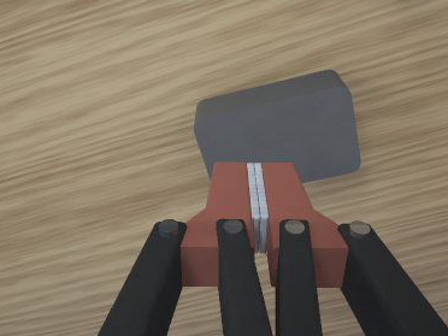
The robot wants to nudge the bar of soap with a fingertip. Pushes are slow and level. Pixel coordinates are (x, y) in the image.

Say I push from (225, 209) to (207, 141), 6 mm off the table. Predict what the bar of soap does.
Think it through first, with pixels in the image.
In the image, it goes mostly up.
The center of mass is at (276, 135). Projected to the push's height, it's at (274, 129).
The push's line passes left of the center of mass.
Pushing up, left of the center of mass, turns it clockwise.
Answer: It slides, and turns clockwise by about 30° (seen from above).
